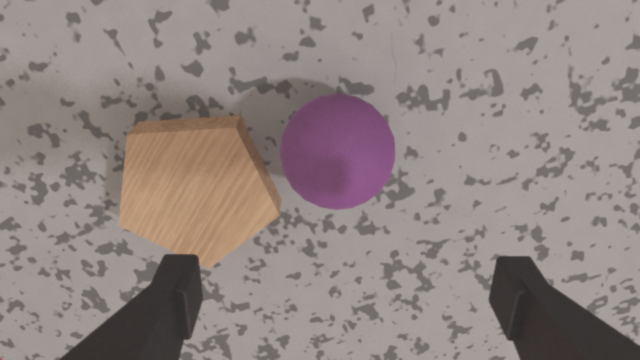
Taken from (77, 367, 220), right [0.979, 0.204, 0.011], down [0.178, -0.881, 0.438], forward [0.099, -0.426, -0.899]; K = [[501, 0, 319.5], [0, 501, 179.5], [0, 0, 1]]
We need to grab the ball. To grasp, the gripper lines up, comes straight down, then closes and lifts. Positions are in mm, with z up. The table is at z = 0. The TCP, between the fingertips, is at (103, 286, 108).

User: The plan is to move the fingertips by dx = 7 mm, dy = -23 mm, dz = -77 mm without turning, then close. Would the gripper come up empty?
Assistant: Yes.
